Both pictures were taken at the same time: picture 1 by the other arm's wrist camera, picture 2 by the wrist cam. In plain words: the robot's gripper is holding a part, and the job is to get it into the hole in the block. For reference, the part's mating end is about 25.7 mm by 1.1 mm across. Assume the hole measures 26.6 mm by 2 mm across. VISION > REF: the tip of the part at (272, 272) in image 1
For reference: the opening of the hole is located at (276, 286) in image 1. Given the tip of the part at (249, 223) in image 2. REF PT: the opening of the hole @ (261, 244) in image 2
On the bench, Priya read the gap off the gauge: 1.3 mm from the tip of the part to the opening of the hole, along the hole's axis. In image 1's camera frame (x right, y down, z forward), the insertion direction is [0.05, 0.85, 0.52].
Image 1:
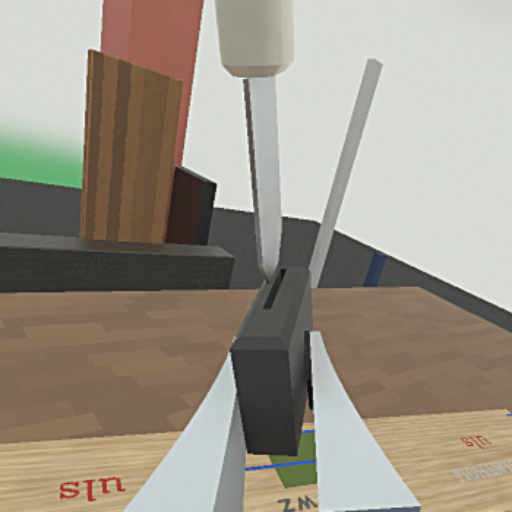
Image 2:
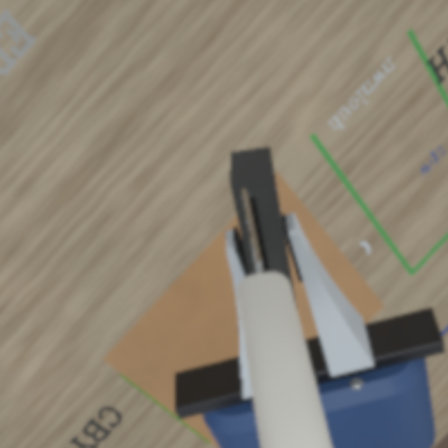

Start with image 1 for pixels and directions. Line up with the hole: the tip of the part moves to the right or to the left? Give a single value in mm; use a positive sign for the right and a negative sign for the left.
0
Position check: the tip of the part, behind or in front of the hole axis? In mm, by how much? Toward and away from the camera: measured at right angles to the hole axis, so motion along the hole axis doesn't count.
behind, 7 mm
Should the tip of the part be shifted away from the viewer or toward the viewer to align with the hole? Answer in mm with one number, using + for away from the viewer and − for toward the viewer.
-7
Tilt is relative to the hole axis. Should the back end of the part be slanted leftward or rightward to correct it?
It should be slanted leftward.
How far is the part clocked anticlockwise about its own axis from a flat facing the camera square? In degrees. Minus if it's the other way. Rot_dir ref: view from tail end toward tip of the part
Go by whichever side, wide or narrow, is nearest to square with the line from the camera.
-13
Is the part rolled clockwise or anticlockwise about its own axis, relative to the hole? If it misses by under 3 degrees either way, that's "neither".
neither
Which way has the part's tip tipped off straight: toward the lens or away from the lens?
Away from the lens, by 6°.
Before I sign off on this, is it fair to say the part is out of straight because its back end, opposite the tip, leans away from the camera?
No
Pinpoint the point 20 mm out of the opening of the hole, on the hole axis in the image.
(268, 207)
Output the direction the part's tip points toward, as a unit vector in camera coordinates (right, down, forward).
[0.01, 0.80, 0.60]
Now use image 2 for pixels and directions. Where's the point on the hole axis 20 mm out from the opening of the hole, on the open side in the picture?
(263, 273)
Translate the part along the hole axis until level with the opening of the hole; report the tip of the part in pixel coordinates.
(249, 221)
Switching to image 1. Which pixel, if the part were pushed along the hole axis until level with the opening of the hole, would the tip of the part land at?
(273, 276)
